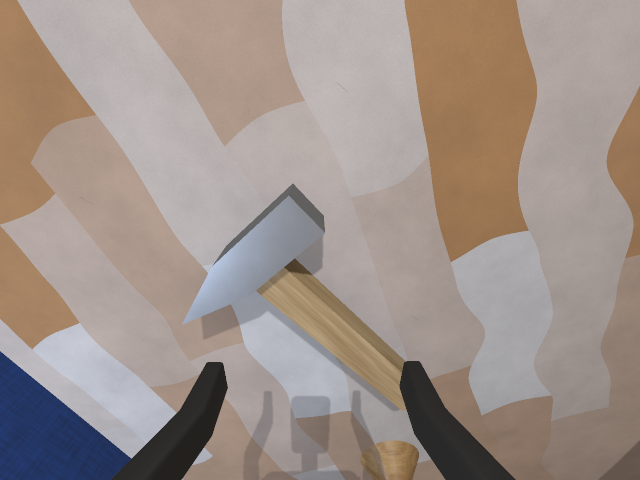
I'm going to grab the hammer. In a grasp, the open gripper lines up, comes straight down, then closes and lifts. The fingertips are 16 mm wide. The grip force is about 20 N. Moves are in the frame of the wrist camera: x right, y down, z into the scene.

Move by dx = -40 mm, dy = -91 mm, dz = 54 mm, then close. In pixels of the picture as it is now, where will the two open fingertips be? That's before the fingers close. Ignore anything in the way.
[189, 178] and [307, 179]

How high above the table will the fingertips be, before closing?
16 mm

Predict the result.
A finger catches its edge, and pushes it aside.
